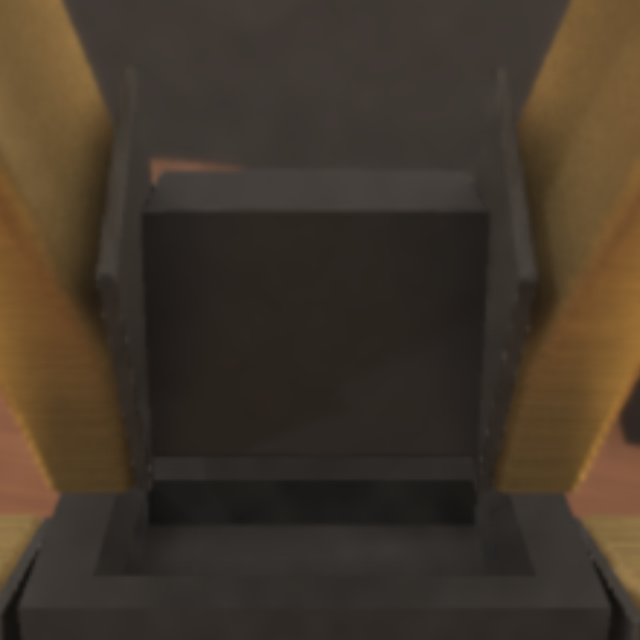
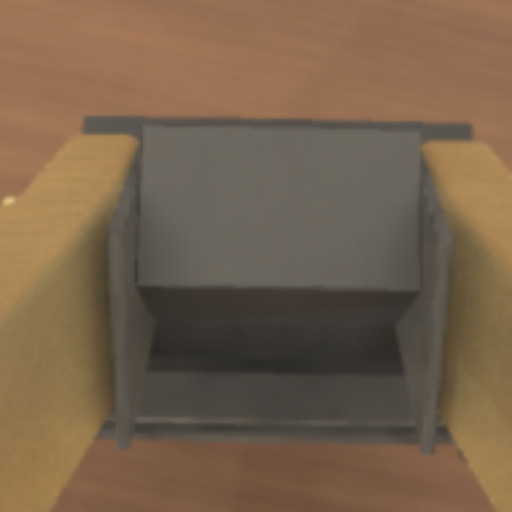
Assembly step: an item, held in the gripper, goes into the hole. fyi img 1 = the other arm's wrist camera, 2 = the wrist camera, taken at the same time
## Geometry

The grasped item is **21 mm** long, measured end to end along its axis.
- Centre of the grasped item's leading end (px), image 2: (277, 250)
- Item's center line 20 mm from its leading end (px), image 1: (314, 202)
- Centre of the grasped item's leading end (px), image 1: (313, 422)
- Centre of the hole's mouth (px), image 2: (276, 265)
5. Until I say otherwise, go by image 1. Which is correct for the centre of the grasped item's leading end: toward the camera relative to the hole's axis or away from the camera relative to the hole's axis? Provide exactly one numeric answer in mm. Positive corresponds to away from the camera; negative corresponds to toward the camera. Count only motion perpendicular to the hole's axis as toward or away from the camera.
0.0
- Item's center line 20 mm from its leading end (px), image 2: (279, 208)
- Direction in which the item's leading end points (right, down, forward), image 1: [0.00, 0.86, 0.51]
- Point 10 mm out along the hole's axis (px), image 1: (313, 407)
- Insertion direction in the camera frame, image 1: [0.00, 0.86, 0.51]
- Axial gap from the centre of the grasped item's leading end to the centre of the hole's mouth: 8.6 mm
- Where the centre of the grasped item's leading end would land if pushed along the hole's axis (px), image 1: (313, 509)
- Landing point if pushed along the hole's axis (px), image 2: (276, 265)
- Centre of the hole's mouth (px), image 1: (313, 509)
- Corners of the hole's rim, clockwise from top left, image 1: (145, 462), (479, 462), (509, 565), (119, 565)
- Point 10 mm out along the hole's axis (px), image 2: (277, 248)
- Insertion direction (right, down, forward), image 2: [-0.01, 0.20, 0.98]
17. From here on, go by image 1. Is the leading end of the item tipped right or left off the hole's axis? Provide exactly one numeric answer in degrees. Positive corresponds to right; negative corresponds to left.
0
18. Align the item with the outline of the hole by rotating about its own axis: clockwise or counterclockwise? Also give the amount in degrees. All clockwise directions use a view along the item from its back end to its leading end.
0 degrees
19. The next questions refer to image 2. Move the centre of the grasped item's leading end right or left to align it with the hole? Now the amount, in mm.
0.0 mm
